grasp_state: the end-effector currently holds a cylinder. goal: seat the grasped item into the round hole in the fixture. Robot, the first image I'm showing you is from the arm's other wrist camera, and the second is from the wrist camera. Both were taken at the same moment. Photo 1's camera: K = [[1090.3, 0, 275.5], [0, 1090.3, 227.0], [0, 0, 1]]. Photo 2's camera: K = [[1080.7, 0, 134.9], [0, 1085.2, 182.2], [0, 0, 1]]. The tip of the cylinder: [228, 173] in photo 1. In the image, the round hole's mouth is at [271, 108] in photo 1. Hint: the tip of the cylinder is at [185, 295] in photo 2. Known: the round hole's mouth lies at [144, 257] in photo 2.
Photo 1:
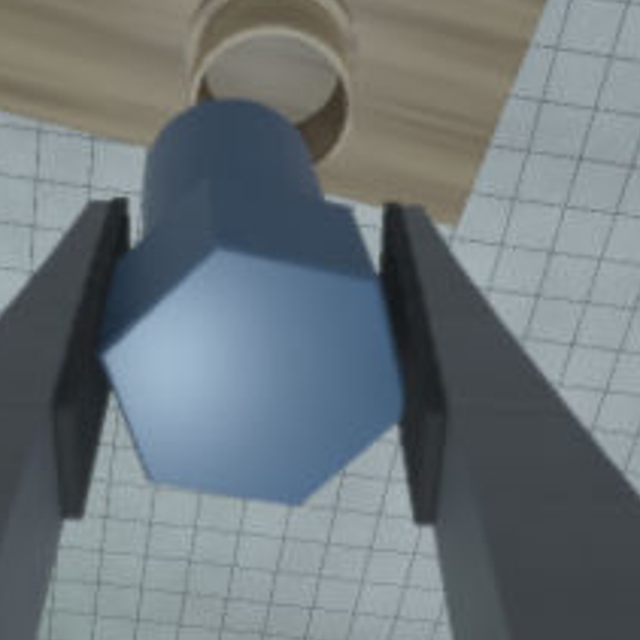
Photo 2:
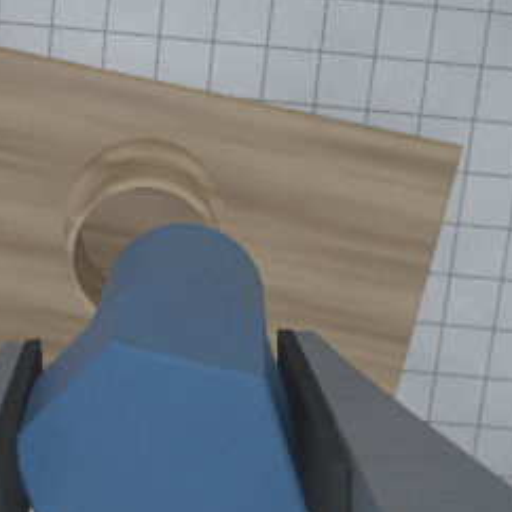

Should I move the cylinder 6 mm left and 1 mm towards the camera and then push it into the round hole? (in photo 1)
Not yet. That move goes the wrong way. Swing the cylinder's tail end 5 degrees left and 3 degrees away from the camera, pivoting on its leading end. Move the cylinder 6 mm right and 1 mm towards the camera. Then slide it straight in.
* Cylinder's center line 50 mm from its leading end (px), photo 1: [256, 365]
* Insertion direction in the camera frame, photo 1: [0.00, -0.45, 0.89]
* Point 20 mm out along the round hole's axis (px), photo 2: [144, 292]
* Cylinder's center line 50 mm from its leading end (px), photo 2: [160, 465]
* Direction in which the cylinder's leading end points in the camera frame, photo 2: [0.09, -0.24, 0.97]
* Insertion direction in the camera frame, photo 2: [0.01, -0.19, 0.98]
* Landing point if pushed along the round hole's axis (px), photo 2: [179, 252]
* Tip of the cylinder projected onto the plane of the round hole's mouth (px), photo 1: [234, 110]
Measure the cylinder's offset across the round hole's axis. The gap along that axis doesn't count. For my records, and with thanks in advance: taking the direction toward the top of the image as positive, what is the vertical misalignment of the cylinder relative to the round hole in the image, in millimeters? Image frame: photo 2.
+1 mm
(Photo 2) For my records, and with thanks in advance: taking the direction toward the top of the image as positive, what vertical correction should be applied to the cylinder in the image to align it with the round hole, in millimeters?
-1 mm
